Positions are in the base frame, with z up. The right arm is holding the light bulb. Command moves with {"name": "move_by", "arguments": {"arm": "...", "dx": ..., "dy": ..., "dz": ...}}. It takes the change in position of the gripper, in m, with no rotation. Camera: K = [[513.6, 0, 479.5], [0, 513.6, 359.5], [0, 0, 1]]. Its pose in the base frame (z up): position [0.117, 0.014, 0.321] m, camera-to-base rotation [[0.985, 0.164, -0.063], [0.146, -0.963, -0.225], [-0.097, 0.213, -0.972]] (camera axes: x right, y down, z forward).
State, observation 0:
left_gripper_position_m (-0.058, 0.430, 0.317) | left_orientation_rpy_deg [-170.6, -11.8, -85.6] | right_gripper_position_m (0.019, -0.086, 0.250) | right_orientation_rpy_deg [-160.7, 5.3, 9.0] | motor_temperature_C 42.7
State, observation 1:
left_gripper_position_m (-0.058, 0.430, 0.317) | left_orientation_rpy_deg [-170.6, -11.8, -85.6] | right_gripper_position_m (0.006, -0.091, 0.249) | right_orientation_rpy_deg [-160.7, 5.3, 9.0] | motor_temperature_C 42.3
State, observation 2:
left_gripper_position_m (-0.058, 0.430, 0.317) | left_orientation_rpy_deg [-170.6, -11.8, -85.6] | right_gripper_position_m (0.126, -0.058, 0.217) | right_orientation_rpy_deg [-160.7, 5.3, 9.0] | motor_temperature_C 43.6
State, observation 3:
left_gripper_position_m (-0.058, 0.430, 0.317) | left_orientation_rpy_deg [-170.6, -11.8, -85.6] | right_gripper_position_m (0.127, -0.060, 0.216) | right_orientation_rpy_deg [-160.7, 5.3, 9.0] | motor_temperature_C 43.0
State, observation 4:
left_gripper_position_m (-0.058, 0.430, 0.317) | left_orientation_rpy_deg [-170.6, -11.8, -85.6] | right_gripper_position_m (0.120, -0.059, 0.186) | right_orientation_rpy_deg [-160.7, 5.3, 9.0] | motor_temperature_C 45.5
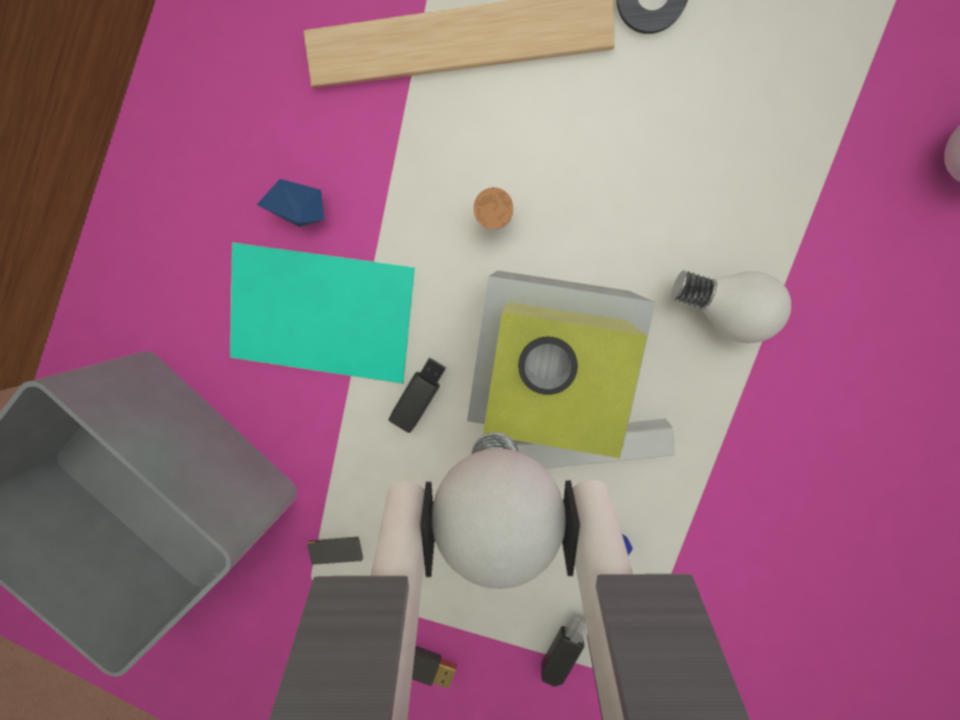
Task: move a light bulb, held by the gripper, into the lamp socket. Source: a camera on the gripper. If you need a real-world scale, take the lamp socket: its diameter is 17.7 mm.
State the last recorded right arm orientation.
[-160.7, 5.3, 9.0]
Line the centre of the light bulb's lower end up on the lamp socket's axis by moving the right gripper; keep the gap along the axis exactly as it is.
{"name": "move_by", "arguments": {"arm": "right", "dx": 0.015, "dy": 0.029, "dz": 0.000}}
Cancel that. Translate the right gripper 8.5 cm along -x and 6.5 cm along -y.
{"name": "move_by", "arguments": {"arm": "right", "dx": -0.085, "dy": -0.065, "dz": 0.000}}
